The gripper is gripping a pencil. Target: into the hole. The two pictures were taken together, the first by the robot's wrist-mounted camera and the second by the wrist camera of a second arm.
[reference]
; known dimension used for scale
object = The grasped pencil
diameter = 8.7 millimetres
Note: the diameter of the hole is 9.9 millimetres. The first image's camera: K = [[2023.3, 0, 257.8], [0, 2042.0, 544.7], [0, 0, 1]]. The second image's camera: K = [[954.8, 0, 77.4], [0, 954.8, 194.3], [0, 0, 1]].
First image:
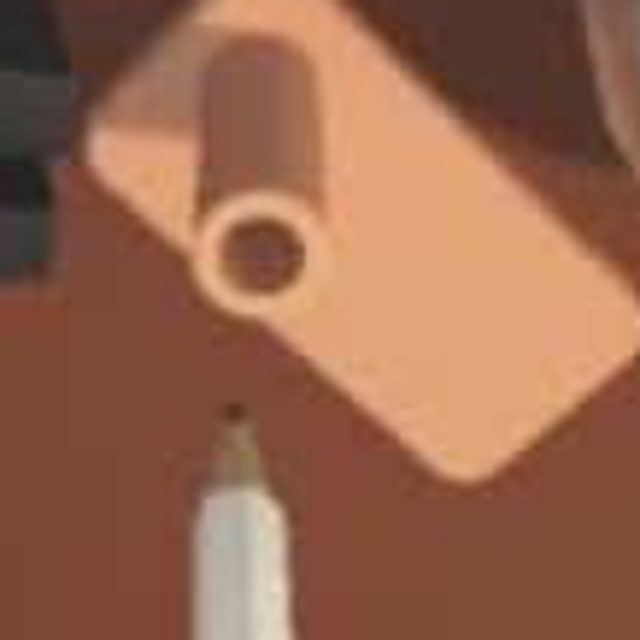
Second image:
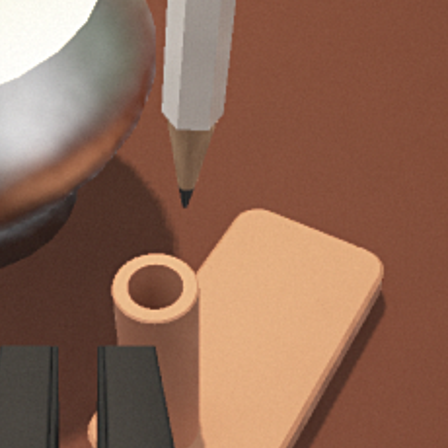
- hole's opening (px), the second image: (155, 286)
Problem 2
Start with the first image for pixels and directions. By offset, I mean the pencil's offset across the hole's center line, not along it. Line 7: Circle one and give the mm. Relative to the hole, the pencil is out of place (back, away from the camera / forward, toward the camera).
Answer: Back, away from the camera, 5.0 mm
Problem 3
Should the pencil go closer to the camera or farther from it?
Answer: Closer
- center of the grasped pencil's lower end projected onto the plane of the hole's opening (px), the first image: (236, 298)
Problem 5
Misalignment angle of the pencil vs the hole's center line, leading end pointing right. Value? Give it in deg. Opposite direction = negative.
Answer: -2
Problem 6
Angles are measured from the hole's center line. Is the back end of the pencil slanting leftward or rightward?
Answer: It slants rightward.
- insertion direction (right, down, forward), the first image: [0.00, -0.57, 0.82]
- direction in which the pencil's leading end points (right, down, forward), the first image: [-0.03, -0.63, 0.78]
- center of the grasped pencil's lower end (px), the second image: (184, 206)
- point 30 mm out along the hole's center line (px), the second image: (147, 167)
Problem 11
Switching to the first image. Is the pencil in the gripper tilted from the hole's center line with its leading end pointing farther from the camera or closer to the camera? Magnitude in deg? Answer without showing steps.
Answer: 5° closer
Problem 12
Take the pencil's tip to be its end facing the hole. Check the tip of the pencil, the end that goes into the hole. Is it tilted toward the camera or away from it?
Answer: Toward the camera
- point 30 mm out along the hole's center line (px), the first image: (261, 397)
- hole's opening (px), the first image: (261, 257)
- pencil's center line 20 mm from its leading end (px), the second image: (192, 107)
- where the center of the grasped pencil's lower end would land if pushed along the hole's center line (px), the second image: (186, 293)
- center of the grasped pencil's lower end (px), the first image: (234, 403)
